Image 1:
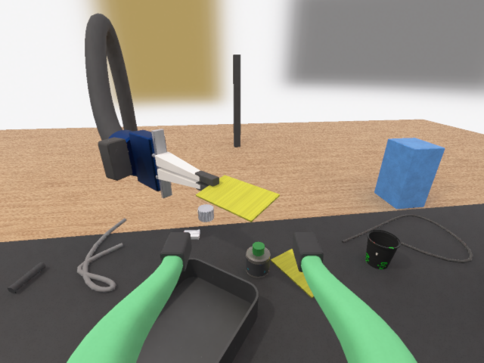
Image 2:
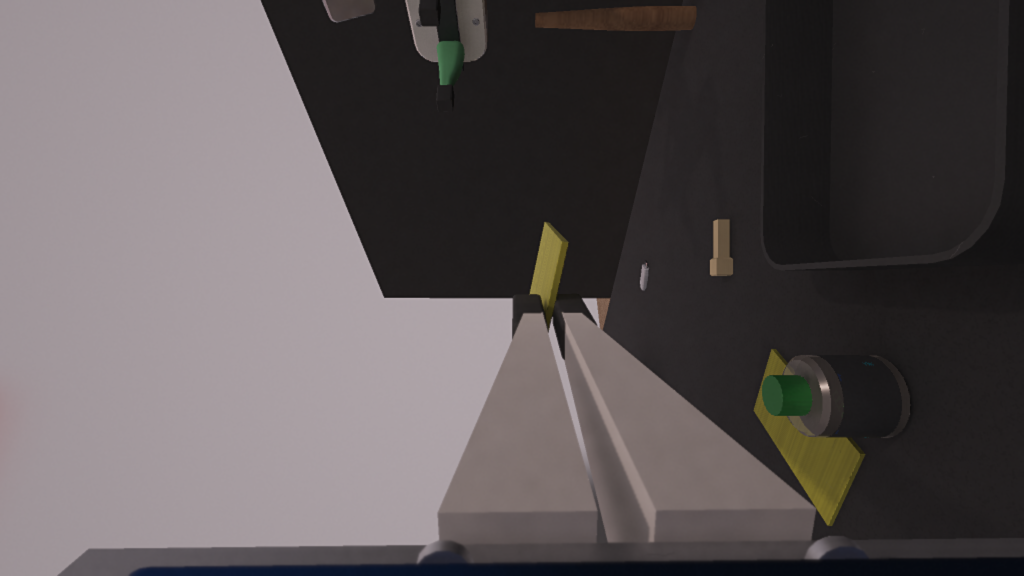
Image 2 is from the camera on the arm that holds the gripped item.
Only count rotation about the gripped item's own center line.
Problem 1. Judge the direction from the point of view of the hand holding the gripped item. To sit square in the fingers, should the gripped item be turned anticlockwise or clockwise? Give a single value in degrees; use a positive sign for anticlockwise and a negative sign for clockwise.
12
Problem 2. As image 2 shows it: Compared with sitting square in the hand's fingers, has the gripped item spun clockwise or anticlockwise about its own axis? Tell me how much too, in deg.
12° clockwise
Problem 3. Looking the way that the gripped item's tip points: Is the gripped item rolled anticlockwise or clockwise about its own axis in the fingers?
clockwise
